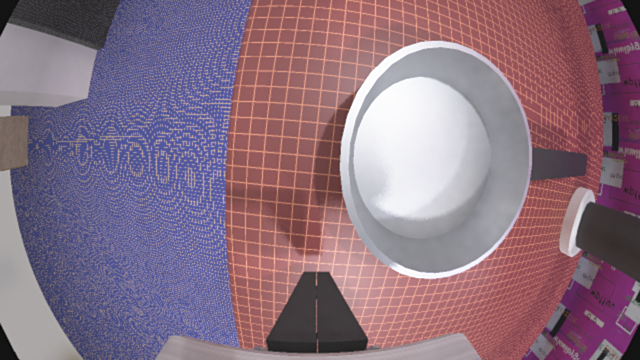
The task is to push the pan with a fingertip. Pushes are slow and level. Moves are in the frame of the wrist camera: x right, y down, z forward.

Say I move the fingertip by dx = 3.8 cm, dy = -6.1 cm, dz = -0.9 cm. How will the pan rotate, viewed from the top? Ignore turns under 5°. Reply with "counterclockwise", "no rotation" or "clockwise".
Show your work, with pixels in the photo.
The push goes from (316, 281) to (393, 172).
In the photo, it goes mostly up.
The center of mass is at (459, 161). Projected to the push's height, it's at (466, 162).
The push's line passes left of the center of mass.
Pushing up, left of the center of mass, turns it clockwise.
Answer: clockwise

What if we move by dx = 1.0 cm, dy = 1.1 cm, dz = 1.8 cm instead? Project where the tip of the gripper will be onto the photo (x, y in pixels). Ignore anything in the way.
(332, 284)

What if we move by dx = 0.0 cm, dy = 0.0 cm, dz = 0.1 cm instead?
(316, 280)
